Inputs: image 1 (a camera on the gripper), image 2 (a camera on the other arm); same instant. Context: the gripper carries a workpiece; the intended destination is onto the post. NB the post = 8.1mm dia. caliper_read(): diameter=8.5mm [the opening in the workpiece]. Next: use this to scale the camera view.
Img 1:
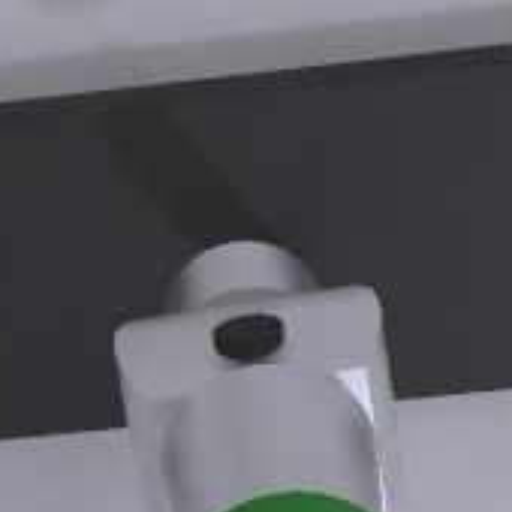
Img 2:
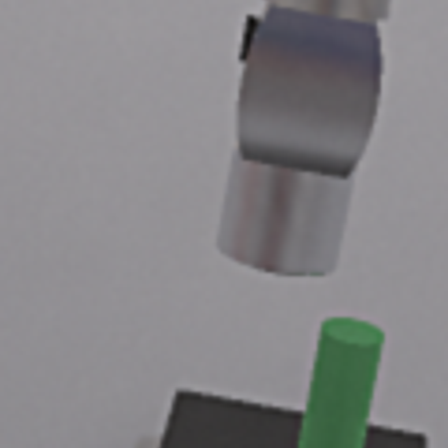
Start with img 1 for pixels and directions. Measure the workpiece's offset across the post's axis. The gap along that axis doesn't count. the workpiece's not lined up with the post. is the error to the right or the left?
to the left

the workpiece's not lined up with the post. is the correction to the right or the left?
to the right

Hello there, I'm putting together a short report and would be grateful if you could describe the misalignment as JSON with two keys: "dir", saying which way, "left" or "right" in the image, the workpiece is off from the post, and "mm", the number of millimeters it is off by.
{"dir": "left", "mm": 2}

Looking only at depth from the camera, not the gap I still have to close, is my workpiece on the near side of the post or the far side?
It's on the near side.

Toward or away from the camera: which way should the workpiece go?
Away from the camera

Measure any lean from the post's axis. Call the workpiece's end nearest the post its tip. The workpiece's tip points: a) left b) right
a

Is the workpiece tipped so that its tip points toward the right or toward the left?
Its tip points toward the left.
